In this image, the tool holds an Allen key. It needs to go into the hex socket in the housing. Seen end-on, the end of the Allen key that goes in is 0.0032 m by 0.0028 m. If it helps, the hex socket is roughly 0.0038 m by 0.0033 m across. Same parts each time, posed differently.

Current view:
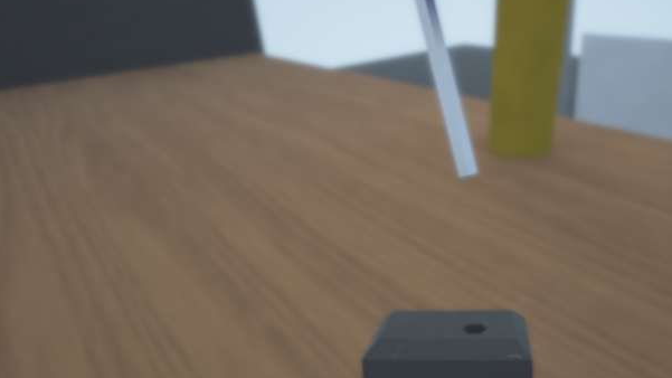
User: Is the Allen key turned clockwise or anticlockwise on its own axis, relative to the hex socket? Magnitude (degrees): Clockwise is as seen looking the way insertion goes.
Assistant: clockwise, 23°
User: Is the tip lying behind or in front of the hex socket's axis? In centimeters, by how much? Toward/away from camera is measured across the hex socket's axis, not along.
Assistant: behind, 0.6 cm
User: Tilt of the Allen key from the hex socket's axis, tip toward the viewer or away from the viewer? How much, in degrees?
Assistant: 0°
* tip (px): x=468, y=175
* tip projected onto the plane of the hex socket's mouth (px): x=473, y=313
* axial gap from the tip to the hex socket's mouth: 2.2 cm

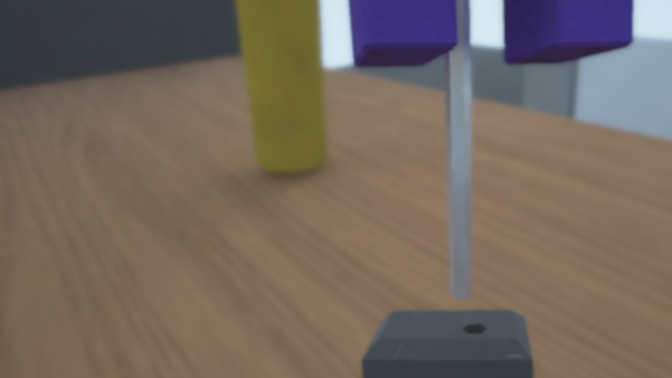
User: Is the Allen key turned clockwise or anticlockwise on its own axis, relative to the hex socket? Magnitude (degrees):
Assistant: clockwise, 1°
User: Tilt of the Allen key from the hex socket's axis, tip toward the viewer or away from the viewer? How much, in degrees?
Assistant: away, 11°
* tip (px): x=461, y=294
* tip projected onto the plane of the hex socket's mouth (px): x=462, y=329
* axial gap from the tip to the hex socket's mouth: 0.5 cm
